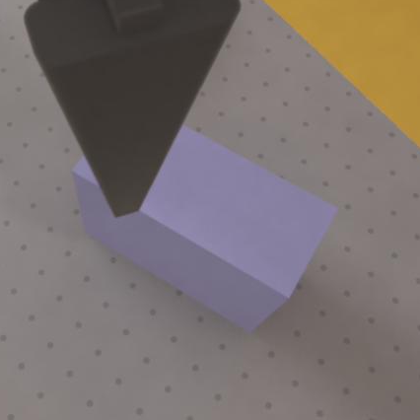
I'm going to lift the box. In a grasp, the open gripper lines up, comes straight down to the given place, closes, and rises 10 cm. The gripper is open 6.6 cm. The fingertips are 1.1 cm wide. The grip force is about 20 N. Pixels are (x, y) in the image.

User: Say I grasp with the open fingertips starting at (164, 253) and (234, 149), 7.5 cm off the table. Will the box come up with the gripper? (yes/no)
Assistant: yes
